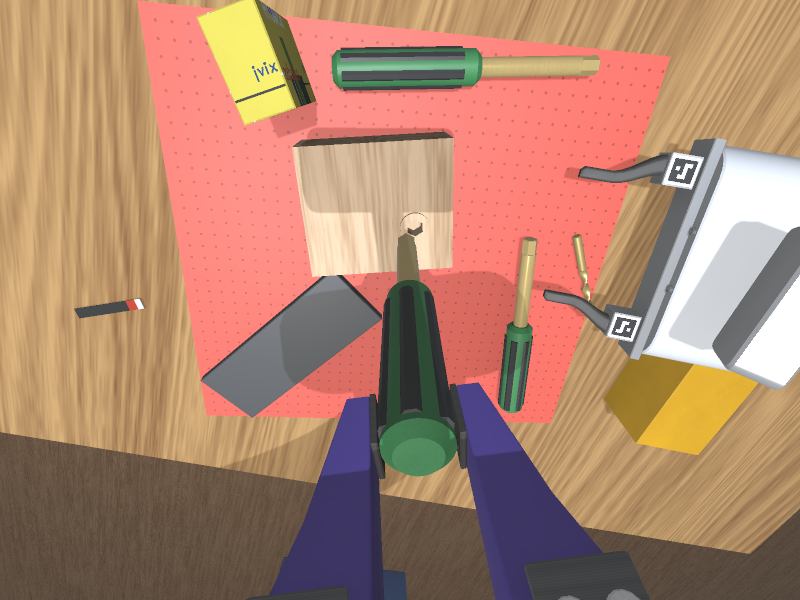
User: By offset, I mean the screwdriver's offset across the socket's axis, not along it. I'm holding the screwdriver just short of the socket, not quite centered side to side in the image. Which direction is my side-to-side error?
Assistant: Leftward.
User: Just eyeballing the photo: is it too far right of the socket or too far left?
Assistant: It's too far left.
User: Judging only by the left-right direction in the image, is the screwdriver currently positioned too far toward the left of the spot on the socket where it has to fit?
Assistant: Yes
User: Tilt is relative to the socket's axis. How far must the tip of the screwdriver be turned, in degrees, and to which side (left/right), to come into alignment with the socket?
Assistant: 3 degrees, left
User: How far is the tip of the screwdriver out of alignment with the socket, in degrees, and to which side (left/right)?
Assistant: 3 degrees, right
